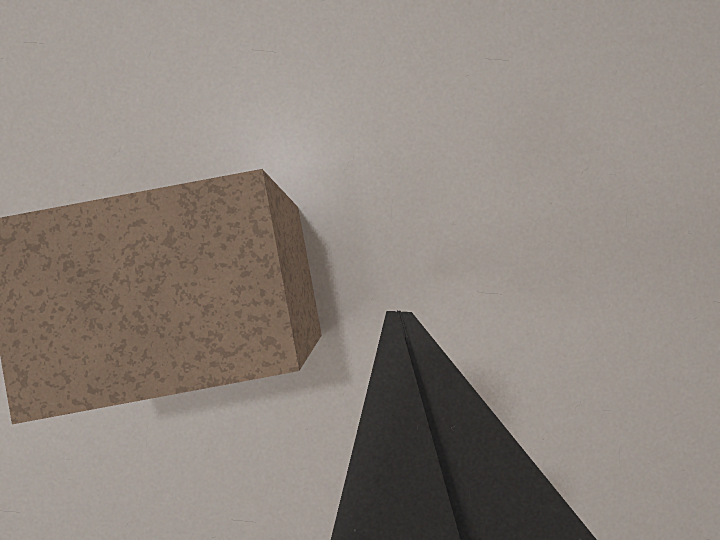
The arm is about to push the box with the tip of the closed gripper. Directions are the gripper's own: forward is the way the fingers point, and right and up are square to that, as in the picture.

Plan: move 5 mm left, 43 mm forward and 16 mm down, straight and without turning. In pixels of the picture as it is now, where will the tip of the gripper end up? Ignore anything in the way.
(380, 314)

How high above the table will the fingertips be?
20 mm

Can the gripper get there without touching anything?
Yes.

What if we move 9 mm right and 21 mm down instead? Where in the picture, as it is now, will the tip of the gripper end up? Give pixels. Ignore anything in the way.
(412, 363)

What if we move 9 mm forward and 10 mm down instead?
(394, 332)

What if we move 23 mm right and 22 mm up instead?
(453, 278)

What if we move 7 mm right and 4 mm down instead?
(411, 329)
